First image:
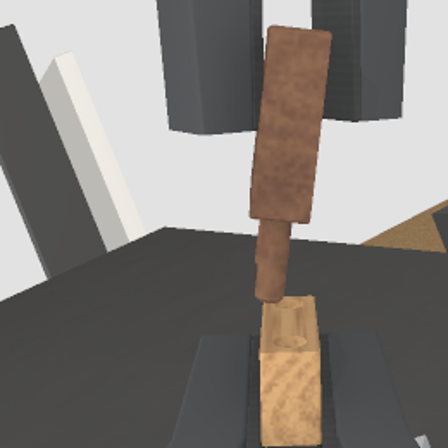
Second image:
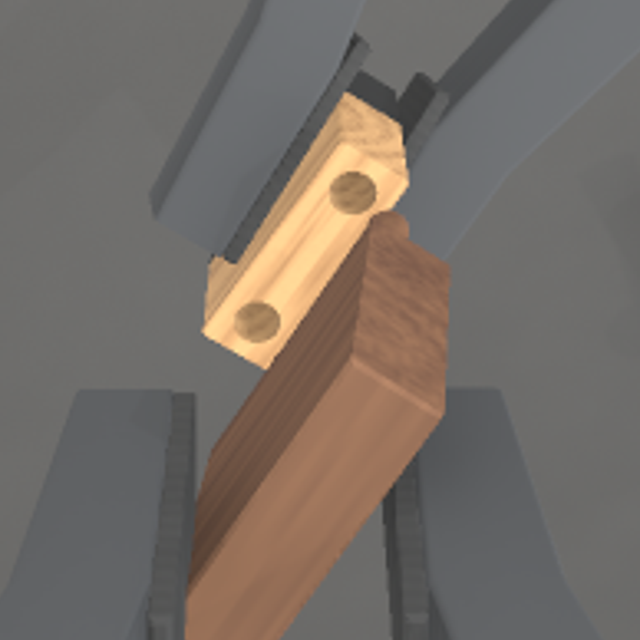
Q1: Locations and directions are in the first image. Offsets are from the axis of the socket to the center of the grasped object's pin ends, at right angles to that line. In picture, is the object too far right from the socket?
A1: No
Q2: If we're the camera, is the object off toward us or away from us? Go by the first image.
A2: toward us
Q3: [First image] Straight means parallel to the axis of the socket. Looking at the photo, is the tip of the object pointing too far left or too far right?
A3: It's pointing too far left.
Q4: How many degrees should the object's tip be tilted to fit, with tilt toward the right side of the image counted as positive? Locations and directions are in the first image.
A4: 8°
